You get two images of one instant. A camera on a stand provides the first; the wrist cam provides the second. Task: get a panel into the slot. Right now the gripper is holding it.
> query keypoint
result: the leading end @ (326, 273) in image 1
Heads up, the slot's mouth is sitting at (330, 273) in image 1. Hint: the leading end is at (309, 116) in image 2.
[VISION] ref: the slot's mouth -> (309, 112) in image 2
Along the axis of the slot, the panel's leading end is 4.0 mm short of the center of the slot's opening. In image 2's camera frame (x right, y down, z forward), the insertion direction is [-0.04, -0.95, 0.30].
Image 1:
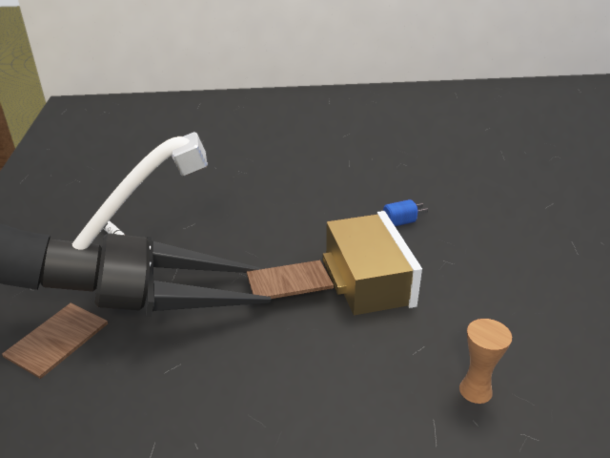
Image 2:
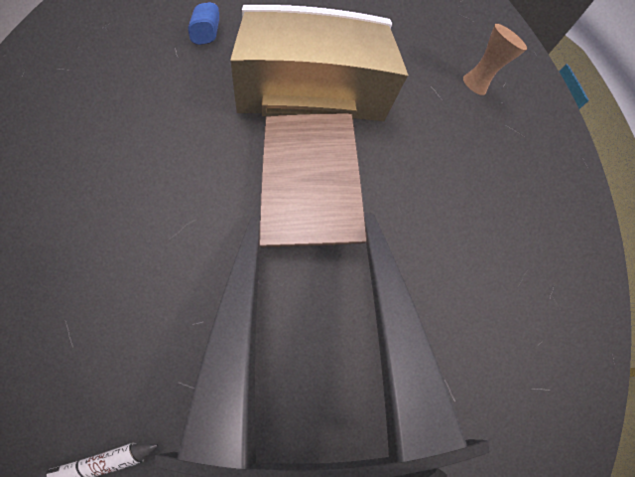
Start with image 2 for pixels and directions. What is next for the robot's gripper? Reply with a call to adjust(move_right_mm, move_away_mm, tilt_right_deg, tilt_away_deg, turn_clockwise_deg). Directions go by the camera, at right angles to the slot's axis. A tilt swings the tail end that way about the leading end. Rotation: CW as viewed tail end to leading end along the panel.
adjust(0.2, 0.3, 0, 0, 8)

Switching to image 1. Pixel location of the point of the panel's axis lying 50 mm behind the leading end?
(282, 280)

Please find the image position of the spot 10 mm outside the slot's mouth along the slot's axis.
(321, 274)

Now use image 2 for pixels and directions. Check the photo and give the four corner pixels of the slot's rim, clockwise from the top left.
(266, 108), (351, 113), (349, 117), (266, 113)

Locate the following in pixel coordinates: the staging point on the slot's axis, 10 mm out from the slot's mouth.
(309, 123)

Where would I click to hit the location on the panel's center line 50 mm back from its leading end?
(311, 183)

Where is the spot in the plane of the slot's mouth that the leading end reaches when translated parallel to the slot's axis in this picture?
(308, 111)

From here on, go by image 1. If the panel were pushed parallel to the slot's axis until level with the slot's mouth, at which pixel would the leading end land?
(330, 273)
